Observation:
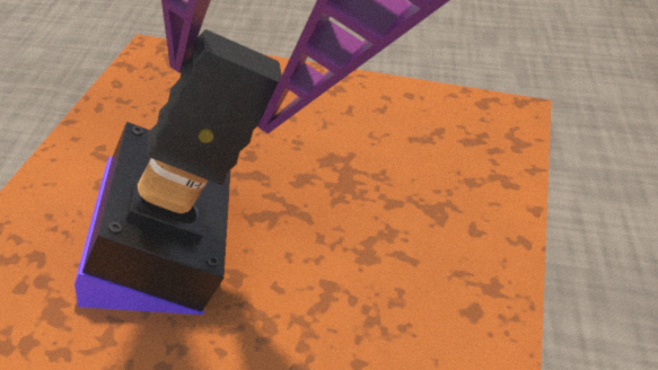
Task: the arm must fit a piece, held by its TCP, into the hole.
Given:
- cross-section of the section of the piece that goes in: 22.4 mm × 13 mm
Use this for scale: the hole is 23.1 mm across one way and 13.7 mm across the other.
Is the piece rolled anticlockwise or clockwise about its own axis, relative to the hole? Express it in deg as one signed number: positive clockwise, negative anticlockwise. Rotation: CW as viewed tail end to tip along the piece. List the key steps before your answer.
Across its tip, its midline runs from x=138, y=187 to x=188, y=206
Matched to the hole, that would run from x=138, y=187 to x=188, y=207
So it's rolled about 2° anticlockwise
Answer: -2
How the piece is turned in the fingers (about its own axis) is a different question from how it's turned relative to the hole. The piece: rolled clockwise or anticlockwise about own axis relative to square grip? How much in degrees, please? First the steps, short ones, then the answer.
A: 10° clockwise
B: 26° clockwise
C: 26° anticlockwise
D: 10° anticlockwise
Across its tip, its midline runs from x=138, y=187 to x=188, y=206
Square in the fingers, that would run from x=141, y=181 to x=185, y=213
So it's rolled about 26° anticlockwise
Answer: C
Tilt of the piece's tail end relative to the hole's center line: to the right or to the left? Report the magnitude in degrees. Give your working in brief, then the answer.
Tip at x=163, y=197
50 mm back along its center line: x=223, y=90
If it were straight, that would be at x=216, y=93
The difference has a component of 5.4 px to the right
At about 2.99 px/mm, that's 5.4 / 2.99 = 1.8 mm
Its tail end leans asin(1.8 / 50) = 2° that way, so its tip points to the left
Answer: Right, 2°
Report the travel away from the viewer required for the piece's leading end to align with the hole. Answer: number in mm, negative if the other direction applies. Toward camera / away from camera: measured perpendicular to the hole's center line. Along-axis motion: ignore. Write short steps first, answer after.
Tip at x=163, y=197, hole at x=169, y=205
Gap along the axis ≈ 6.6 mm
Pushed straight in, it lands at x=157, y=209
Its miss has a component of 9.1 px toward the viewer
Scale that way ≈ 1.66 px/mm
Offset = 9.1 / 1.66 = 5.5 mm
Answer: +5.5
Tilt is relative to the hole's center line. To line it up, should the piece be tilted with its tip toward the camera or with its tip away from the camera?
Tilt it 5° with its tip away from the camera.
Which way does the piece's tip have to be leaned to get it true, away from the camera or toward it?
Away
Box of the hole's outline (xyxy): [142, 188, 197, 222]
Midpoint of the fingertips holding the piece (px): x=222, y=95
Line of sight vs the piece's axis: 56°
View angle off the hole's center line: 50°
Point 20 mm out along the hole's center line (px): x=188, y=168
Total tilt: 5°
